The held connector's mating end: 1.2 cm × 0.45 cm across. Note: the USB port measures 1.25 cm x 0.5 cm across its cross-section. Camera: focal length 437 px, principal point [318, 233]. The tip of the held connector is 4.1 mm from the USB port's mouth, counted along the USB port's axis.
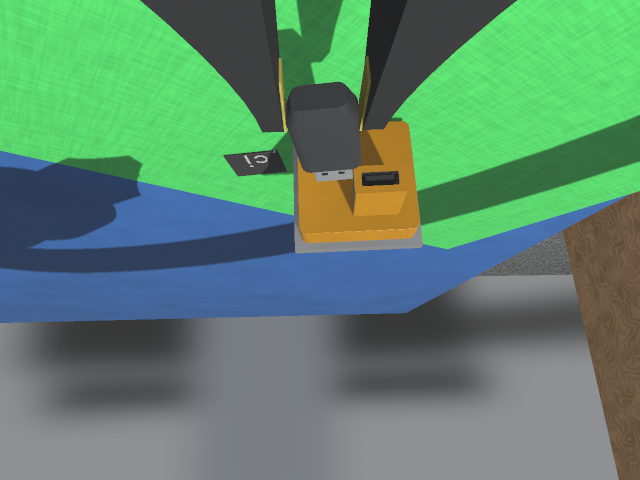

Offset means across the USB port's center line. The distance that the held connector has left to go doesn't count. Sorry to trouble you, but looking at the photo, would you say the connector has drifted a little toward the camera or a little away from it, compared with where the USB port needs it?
toward
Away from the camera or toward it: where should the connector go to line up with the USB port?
Away from it
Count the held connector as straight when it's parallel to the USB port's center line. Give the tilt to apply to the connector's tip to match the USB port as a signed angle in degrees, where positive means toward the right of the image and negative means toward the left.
-4°
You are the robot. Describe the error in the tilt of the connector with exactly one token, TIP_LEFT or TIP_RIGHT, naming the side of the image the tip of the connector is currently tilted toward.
TIP_RIGHT
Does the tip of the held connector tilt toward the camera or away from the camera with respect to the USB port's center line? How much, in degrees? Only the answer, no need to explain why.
away, 3°
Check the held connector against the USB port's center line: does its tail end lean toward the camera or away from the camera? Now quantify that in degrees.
toward, 3°
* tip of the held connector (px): [334, 174]
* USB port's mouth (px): [380, 178]
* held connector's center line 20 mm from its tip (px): [328, 145]
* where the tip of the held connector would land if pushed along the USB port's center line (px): [334, 179]
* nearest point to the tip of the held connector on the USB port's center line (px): [381, 173]
